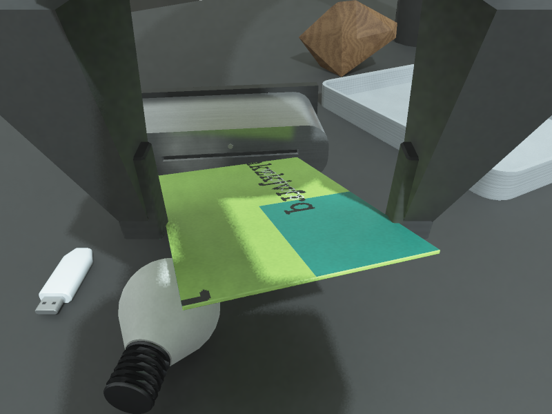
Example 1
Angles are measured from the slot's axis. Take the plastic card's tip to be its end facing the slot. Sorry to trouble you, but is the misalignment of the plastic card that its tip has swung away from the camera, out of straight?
Yes
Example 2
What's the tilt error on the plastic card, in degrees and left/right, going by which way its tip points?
12° left
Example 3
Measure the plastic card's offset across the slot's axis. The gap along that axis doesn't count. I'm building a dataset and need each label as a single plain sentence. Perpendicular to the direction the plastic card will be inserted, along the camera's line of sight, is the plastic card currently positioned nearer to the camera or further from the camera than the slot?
It is positioned nearer to the camera.
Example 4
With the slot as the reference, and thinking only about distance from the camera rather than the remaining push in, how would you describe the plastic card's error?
Closer to the camera than the target
